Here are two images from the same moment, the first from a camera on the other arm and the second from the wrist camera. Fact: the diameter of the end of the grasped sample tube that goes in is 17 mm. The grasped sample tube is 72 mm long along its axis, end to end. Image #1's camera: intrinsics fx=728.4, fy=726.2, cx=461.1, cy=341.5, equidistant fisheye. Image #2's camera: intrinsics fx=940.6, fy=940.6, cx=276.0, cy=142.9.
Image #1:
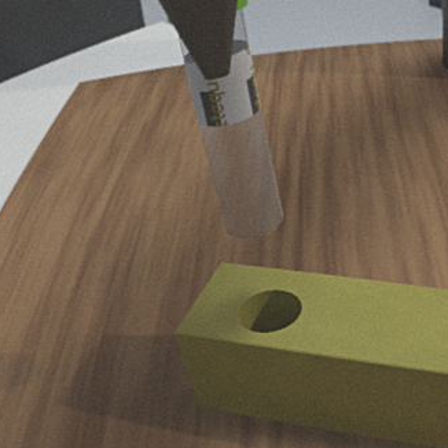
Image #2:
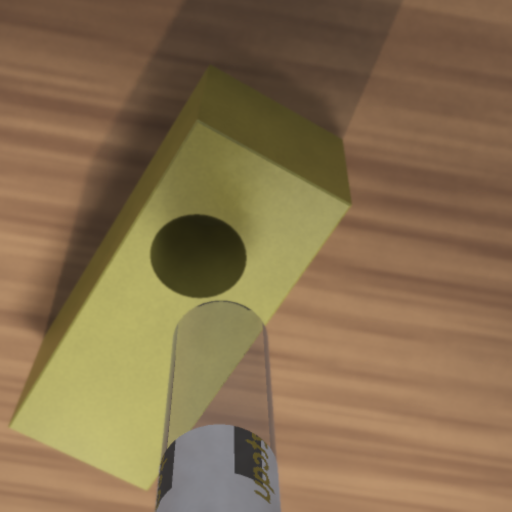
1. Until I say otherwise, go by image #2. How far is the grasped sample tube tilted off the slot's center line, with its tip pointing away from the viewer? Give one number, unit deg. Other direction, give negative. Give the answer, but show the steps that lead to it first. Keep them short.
Tip at (220, 339)
30 mm back along its center line: (219, 449)
If it were straight, that would be at (208, 457)
The difference has a component of 8.8 px toward the viewer
At about 5.29 px/mm, that's 8.8 / 5.29 = 1.7 mm
Its tail end leans asin(1.7 / 30) = 3° that way, so its tip points away from the viewer
Answer: +3
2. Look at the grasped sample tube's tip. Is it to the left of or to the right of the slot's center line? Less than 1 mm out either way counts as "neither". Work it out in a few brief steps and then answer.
Tip at (220, 339), slot at (198, 257)
Gap along the axis ≈ 27.4 mm
Pushed straight in, it lands at (229, 260)
Its miss has a component of 30.9 px to the right
Scale that way ≈ 4.89 px/mm
Offset = 30.9 / 4.89 = 6.3 mm
Answer: Right
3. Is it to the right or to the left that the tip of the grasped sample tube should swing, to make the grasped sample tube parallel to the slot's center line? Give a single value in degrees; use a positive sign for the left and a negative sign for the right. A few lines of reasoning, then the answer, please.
Tip at (220, 339)
30 mm back along its center line: (219, 449)
If it were straight, that would be at (208, 457)
The difference has a component of 9.6 px to the right
At about 6.72 px/mm, that's 9.6 / 6.72 = 1.4 mm
Its tail end leans asin(1.4 / 30) = 3° that way, so its tip points to the left
Answer: -3
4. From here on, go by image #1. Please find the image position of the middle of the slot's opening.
(269, 310)
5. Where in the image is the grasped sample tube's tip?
(255, 224)
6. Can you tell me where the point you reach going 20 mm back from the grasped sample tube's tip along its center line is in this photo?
(240, 163)
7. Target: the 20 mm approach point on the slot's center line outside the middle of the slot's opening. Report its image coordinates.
(259, 257)
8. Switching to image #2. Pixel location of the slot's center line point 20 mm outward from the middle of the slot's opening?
(189, 311)
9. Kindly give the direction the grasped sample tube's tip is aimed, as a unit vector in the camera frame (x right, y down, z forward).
[-0.05, -0.35, 0.93]
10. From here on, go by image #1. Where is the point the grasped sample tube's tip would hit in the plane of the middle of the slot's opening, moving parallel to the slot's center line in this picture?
(269, 297)
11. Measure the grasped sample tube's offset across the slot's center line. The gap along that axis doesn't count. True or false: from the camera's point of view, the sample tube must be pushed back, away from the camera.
False
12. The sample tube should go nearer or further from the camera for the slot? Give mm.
Nearer, 6.3 mm.
